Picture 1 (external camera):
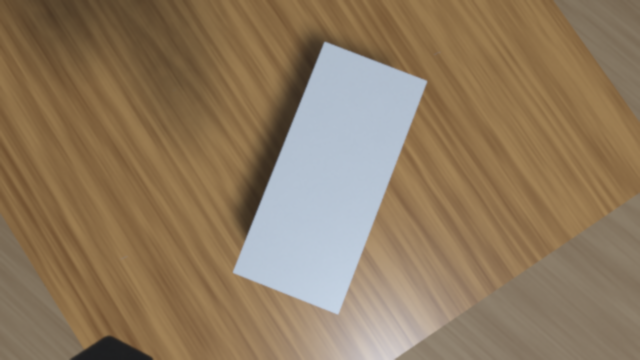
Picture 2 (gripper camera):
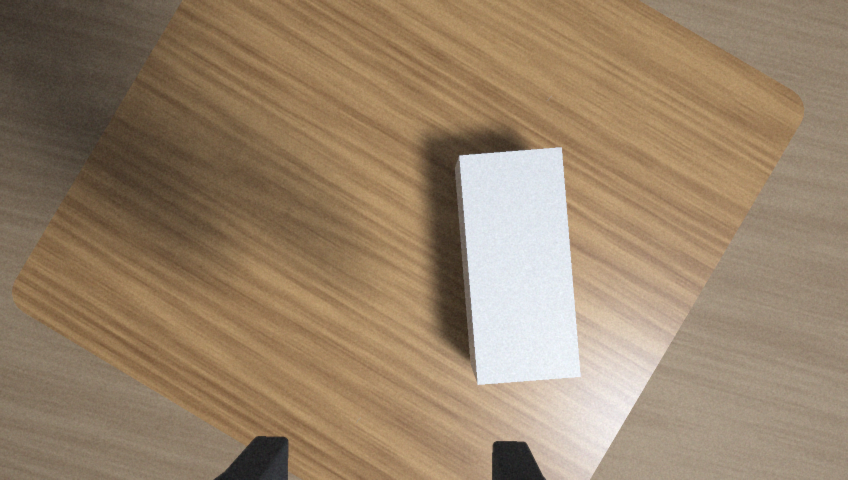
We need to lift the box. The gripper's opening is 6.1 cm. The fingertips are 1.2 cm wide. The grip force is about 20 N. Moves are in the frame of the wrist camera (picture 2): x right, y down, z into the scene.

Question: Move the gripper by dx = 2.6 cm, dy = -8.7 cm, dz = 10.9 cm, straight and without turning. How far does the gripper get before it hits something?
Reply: About 11.7 cm

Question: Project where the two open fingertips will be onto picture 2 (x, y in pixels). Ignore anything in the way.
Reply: (395, 199) and (514, 201)

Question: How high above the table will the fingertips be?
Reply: 2.1 cm
